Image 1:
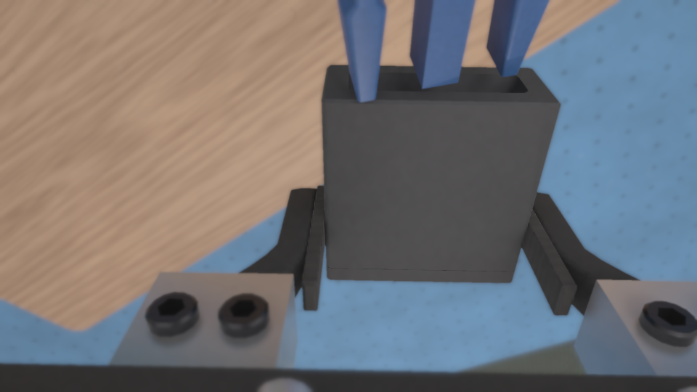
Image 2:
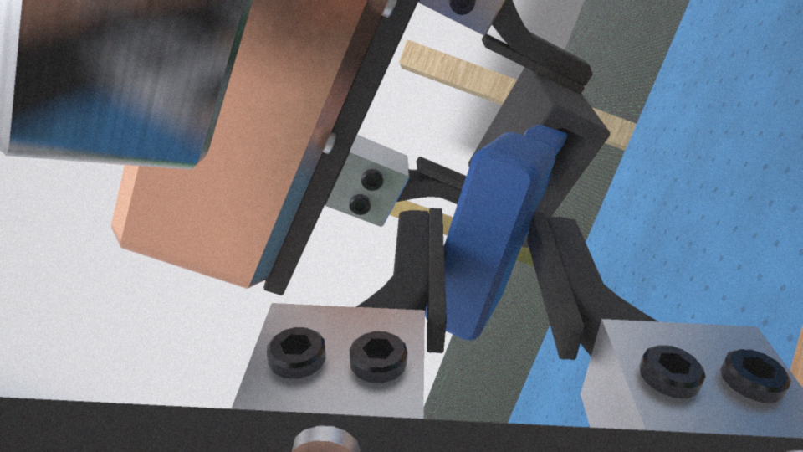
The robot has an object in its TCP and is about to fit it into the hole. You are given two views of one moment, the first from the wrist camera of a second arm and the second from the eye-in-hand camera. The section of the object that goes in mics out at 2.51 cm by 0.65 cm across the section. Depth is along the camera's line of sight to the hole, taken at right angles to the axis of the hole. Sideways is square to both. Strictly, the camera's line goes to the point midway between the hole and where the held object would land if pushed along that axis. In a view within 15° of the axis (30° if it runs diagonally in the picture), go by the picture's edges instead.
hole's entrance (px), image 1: (435, 82)
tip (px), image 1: (432, 71)
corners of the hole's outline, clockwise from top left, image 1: (348, 71), (517, 74), (530, 93), (347, 90)
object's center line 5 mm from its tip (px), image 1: (437, 43)
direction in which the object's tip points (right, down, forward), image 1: [0.03, 0.52, 0.85]
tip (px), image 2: (533, 178)
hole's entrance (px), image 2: (540, 182)
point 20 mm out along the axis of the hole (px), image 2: (558, 230)
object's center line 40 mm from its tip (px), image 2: (486, 238)
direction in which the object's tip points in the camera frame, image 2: [0.38, -0.30, 0.88]
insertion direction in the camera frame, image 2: [0.03, -0.52, 0.85]
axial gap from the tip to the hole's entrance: 2.6 mm
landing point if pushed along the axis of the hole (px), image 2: (531, 173)
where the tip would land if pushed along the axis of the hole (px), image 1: (430, 89)
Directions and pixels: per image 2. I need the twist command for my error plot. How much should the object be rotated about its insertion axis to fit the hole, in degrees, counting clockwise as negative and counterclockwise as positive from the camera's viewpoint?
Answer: -12°
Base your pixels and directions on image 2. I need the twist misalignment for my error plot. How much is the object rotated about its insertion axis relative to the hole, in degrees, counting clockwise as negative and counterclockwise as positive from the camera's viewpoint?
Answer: 12°
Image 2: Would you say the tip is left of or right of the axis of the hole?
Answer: left
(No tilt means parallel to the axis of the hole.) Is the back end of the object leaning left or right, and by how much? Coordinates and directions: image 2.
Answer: Left, 14°
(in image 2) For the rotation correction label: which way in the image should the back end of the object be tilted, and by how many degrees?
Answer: Right, 14°
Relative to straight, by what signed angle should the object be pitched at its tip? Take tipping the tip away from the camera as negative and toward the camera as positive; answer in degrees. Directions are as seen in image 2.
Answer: +20°
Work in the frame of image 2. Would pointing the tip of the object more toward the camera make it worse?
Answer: No
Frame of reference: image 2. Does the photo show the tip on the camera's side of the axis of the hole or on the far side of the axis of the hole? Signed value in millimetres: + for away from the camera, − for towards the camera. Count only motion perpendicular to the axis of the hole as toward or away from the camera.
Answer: -2.9
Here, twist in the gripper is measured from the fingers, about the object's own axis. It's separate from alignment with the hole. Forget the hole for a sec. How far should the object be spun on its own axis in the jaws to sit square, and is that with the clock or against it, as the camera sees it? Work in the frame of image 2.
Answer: 13 degrees against the clock
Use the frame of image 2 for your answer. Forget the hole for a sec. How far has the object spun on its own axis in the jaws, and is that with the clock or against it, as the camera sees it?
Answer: 13 degrees with the clock
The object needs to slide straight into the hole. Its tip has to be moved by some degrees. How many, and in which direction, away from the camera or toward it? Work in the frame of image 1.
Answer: 24 degrees, toward the camera.
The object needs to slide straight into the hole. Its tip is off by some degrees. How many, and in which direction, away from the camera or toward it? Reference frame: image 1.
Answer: 24 degrees, away from the camera.
